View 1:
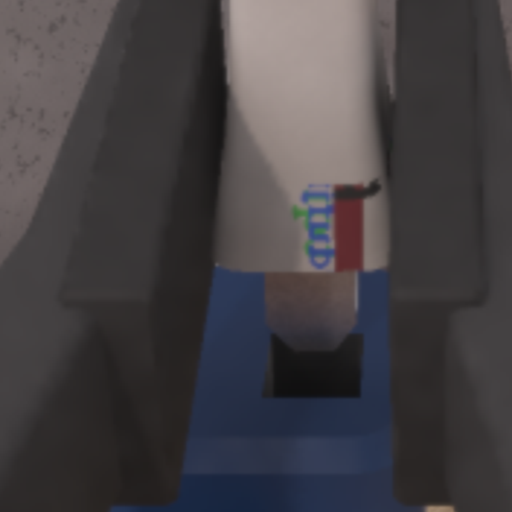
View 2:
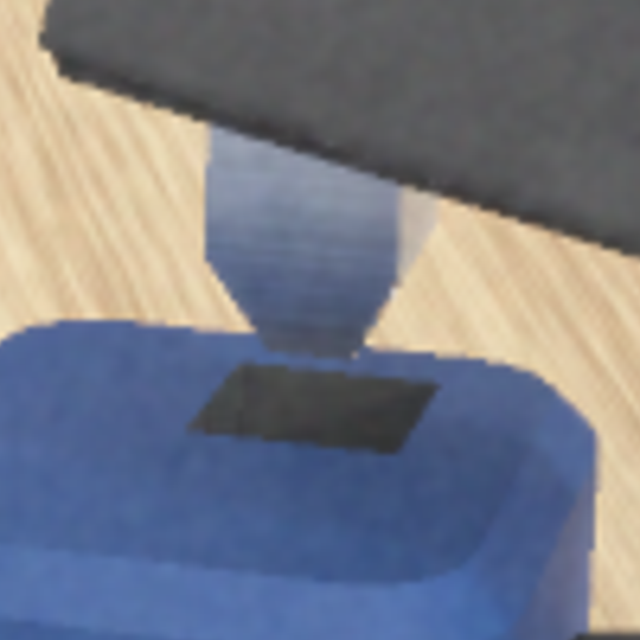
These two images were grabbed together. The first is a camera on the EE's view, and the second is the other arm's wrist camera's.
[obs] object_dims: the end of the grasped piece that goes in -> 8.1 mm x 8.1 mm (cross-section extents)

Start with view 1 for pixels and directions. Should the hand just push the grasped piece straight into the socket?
Yes. It's lined up and straight, so guide it straight in.
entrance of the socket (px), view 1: (314, 364)
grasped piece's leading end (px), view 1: (315, 339)
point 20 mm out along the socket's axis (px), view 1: (308, 171)
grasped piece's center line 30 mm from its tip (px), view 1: (307, 41)
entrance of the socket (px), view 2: (315, 406)
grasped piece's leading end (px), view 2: (320, 342)
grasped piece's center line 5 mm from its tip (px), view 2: (324, 228)
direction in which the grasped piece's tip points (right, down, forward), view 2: [-0.04, 0.97, 0.22]
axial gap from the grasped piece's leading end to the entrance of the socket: 3 mm
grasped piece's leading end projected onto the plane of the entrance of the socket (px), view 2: (317, 405)
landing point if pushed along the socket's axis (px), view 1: (316, 365)
